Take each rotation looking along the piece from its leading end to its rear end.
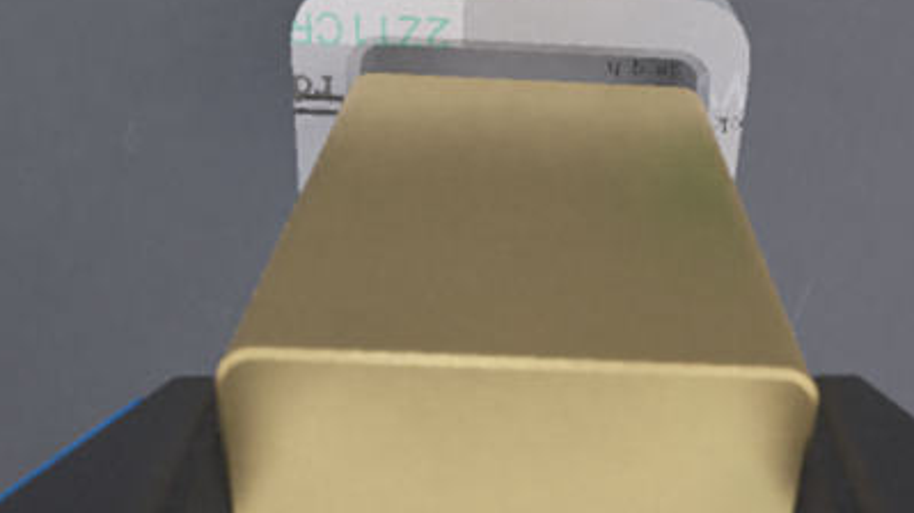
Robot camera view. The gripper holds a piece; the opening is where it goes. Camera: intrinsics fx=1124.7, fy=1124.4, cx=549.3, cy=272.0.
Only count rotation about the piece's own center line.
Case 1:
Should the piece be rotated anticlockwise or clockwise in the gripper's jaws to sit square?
clockwise
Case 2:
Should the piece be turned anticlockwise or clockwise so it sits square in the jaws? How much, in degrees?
clockwise, 3°
